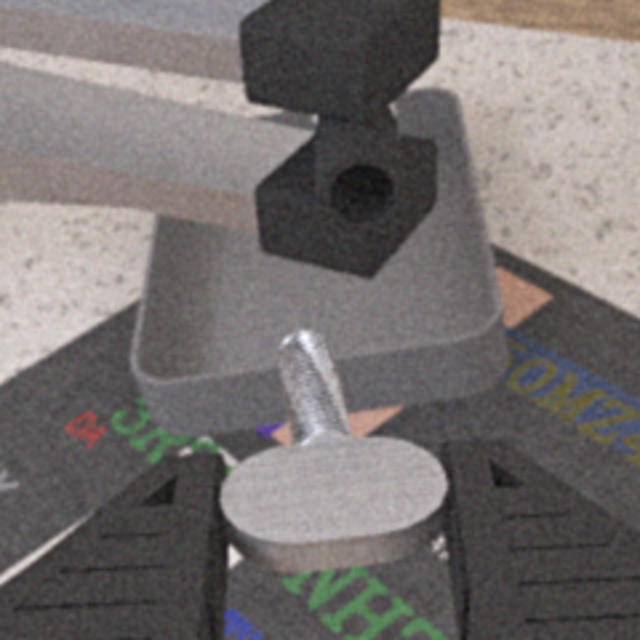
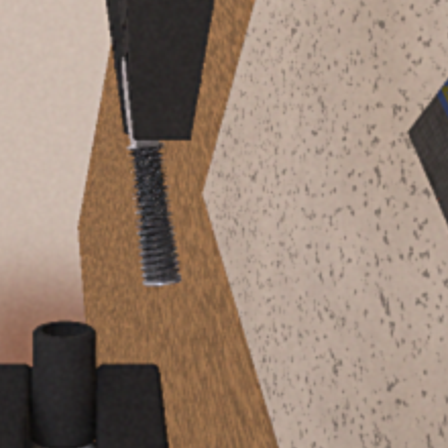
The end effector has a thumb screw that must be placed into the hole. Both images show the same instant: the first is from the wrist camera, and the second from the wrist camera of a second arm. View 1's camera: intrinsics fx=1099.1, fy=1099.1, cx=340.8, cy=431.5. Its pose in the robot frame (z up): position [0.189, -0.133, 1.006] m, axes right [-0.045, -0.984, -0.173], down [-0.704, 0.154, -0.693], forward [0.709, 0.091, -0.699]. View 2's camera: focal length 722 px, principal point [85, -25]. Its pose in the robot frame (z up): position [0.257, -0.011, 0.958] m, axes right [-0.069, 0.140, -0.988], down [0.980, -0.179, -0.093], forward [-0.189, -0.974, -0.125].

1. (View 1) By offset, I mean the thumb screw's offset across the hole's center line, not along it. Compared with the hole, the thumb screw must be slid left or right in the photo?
Right
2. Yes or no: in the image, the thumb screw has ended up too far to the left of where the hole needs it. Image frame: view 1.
Yes
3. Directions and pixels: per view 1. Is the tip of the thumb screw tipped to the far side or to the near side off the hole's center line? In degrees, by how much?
Far side, 6°
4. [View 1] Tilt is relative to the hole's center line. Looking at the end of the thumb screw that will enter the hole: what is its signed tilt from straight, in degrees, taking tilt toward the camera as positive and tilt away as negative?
-6°
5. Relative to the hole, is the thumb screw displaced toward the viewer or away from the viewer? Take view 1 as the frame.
Away from the viewer
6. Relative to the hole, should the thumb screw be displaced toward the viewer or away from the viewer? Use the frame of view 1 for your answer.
Toward the viewer
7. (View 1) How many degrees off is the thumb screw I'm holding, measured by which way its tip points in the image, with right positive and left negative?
-6°
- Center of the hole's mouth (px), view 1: [362, 194]
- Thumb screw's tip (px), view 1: [305, 352]
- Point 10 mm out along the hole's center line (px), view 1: [366, 243]
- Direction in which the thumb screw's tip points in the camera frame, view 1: [-0.13, -0.57, 0.81]
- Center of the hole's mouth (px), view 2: [64, 329]
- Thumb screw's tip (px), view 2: [162, 282]
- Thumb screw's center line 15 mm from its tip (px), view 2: [149, 176]
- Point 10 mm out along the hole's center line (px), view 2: [64, 260]
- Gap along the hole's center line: 8.3 mm
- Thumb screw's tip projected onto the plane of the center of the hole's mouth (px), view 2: [163, 344]
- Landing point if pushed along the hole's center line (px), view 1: [304, 309]
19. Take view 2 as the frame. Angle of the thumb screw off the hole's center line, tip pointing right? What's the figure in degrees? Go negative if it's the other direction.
6
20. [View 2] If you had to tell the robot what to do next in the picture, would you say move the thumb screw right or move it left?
I'd say move it left.
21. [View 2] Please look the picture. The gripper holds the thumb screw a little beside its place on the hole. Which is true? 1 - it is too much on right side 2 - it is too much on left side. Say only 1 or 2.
1
